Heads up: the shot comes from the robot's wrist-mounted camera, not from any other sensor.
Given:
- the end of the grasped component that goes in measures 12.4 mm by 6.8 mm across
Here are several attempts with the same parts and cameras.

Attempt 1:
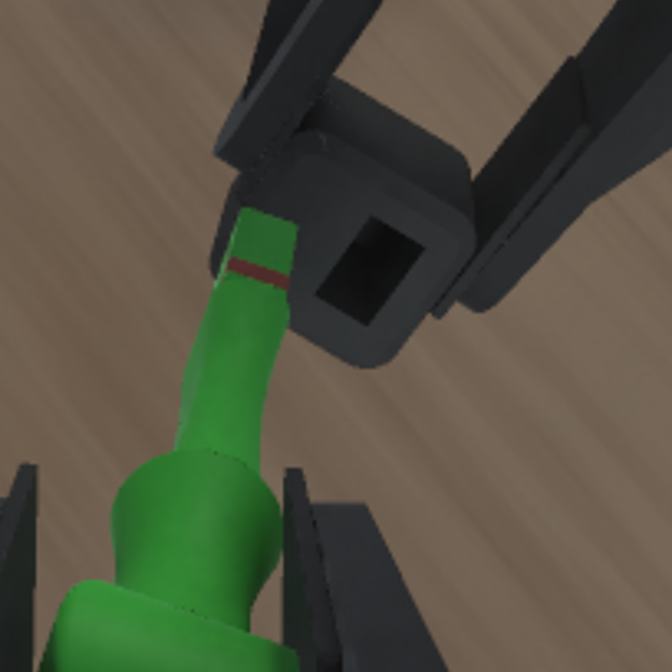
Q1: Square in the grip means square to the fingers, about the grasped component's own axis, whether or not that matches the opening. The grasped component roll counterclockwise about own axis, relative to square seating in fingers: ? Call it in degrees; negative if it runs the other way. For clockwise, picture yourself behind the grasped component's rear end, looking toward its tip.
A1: -15.6

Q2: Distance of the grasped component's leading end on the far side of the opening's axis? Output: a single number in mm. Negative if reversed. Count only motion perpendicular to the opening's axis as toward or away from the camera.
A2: -5.0

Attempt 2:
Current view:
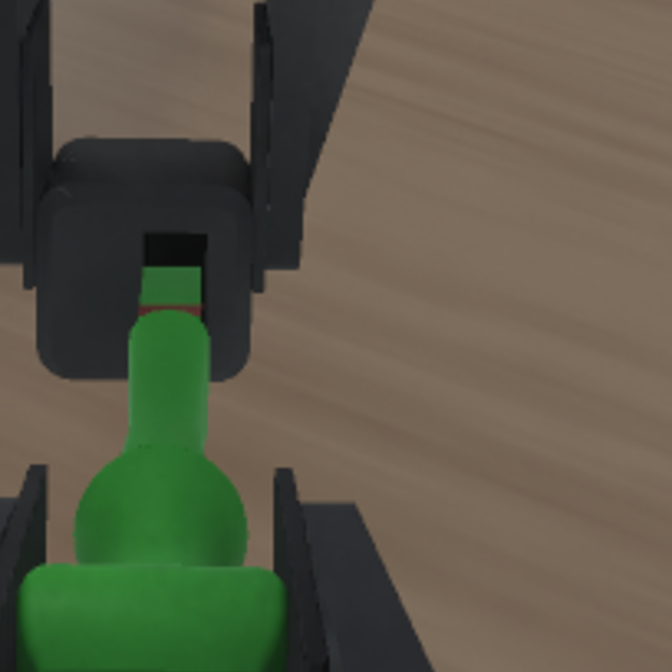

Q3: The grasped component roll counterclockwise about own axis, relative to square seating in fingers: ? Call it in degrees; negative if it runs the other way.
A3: 0.0

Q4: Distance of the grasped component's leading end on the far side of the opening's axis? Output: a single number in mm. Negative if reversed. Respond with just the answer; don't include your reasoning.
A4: 0.5

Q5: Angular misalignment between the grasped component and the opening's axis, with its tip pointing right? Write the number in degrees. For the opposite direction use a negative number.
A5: -0.1

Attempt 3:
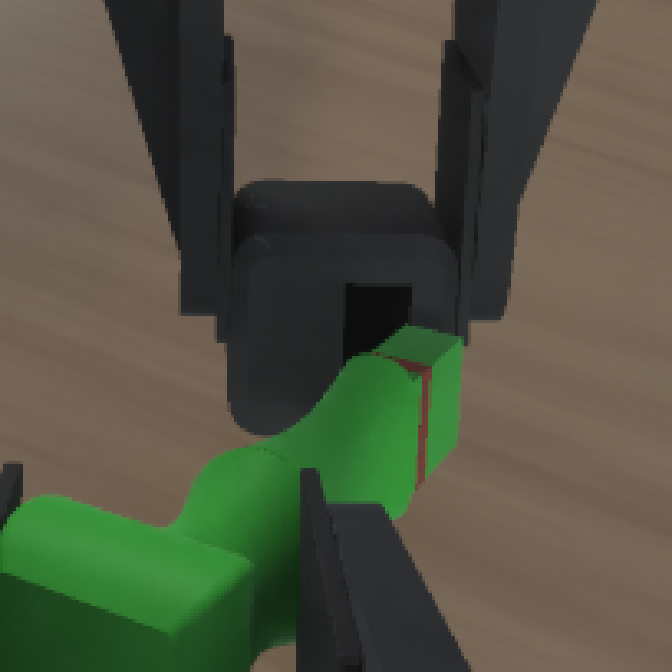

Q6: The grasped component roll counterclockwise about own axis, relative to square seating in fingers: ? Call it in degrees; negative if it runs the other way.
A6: -1.6

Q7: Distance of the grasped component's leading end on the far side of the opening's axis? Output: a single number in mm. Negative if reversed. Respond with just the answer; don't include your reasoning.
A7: 4.5

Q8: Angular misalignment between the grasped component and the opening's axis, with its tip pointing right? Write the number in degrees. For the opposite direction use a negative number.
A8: 25.8
